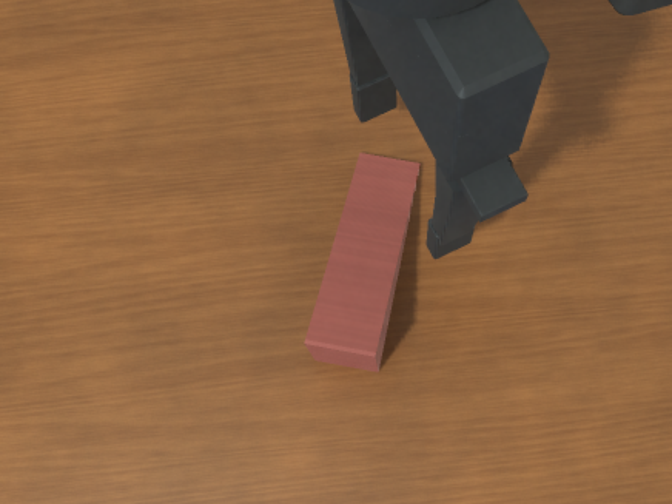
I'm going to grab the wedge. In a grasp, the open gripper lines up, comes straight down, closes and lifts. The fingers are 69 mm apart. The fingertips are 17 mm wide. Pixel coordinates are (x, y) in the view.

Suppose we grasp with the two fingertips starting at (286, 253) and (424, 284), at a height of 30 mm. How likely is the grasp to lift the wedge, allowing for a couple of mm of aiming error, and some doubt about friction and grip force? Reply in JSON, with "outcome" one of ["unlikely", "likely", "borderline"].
{"outcome": "borderline"}
